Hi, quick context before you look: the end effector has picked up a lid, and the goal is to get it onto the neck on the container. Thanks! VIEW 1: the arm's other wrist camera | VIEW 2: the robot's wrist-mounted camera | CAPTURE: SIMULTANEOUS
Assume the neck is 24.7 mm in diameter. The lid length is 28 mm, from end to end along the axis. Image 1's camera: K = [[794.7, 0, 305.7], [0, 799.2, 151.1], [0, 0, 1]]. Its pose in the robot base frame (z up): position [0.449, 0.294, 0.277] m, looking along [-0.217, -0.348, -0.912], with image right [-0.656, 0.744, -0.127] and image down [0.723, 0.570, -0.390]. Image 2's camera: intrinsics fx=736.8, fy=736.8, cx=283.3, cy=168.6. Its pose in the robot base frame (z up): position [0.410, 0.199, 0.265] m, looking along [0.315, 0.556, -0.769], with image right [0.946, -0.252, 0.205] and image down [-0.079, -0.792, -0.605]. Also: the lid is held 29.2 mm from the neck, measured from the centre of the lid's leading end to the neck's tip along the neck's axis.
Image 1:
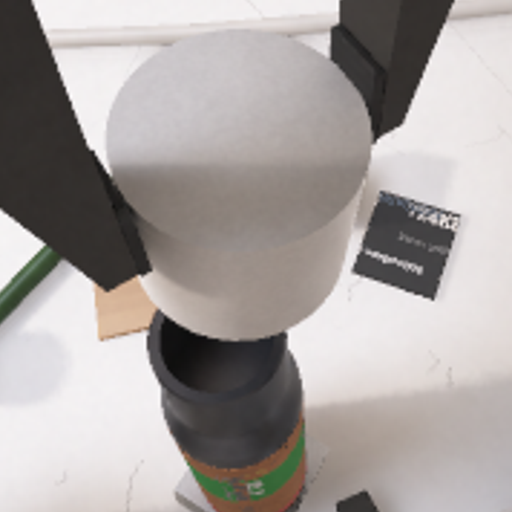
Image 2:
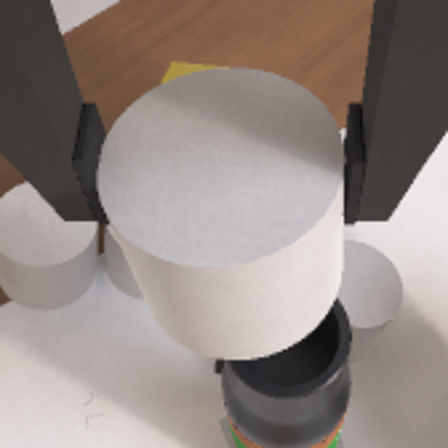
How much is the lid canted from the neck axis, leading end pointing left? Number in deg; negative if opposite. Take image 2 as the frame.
-3
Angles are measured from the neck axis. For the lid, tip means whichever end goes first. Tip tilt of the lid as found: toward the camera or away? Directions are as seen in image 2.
As found, the tip is tilted 4° toward the camera.
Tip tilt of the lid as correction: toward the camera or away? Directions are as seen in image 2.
As correction, the tip should be tilted 4° away from the camera.
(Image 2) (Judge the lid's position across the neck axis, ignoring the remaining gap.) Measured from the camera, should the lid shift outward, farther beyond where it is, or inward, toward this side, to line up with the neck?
Inward
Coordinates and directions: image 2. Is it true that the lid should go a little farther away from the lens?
No
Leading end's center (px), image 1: (240, 238)
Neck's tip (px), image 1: (216, 335)
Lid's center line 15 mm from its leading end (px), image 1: (240, 186)
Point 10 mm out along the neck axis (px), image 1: (210, 312)
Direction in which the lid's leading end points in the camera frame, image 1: [-0.07, 0.54, 0.84]
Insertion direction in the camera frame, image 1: [0.01, 0.57, 0.82]
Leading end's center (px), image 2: (242, 265)
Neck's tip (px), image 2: (286, 333)
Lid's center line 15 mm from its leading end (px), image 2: (231, 213)
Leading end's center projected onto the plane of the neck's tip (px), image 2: (249, 330)
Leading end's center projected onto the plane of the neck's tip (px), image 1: (253, 316)
